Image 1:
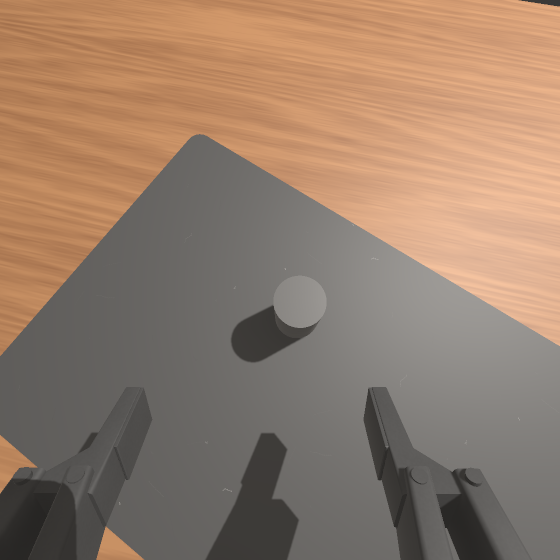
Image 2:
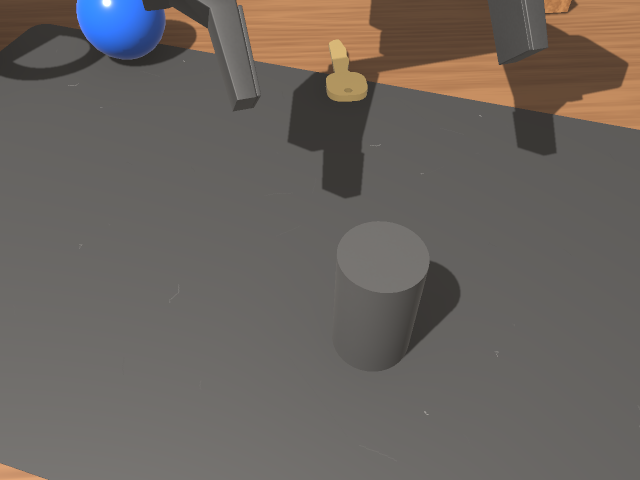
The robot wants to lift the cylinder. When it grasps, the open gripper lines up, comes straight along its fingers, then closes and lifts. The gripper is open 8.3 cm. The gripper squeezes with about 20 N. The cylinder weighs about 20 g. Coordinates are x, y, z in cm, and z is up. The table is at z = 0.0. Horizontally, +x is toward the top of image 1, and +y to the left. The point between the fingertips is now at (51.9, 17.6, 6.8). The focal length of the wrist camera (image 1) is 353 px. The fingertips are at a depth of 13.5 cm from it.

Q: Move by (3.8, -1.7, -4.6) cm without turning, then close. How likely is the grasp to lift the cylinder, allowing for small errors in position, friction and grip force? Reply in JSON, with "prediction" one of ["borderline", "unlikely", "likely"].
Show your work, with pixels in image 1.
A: Open fingertips: (217, 323) and (373, 323)
Their height above the table: 2.2 cm
Way in: clear.
The fingers overlap it by 1.6 cm from their tips.
Width at the pads: 2.5 cm
Once gripped, the pads press on it about 10° from head-on.
Weight: about 20 g
Center of mass: (298, 309)
The pads can hold that.
Answer: {"prediction": "likely"}
